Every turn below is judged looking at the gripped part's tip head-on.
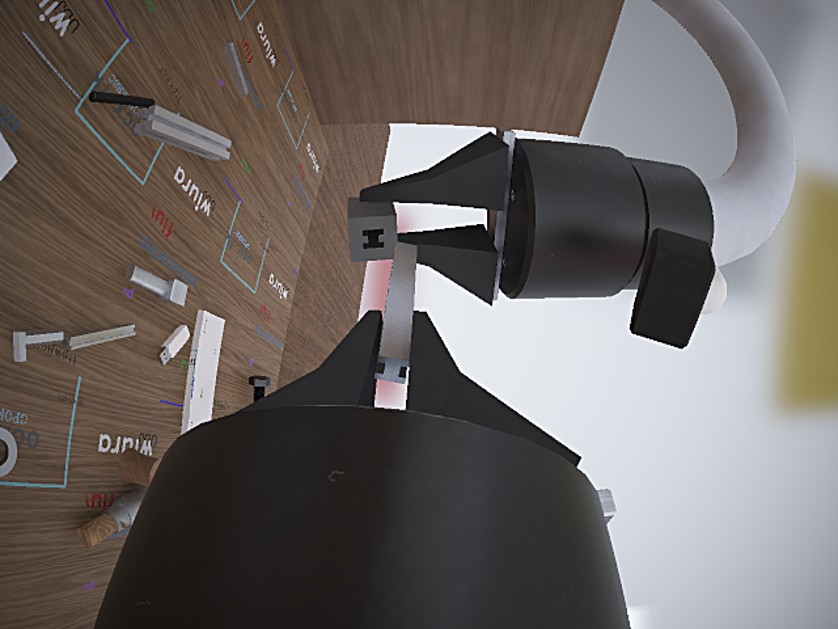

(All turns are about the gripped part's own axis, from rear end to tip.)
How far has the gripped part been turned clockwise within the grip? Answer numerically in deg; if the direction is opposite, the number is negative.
-12

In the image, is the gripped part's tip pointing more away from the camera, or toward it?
Away

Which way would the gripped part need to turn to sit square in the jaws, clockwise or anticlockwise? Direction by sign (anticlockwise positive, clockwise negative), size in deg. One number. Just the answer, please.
-12
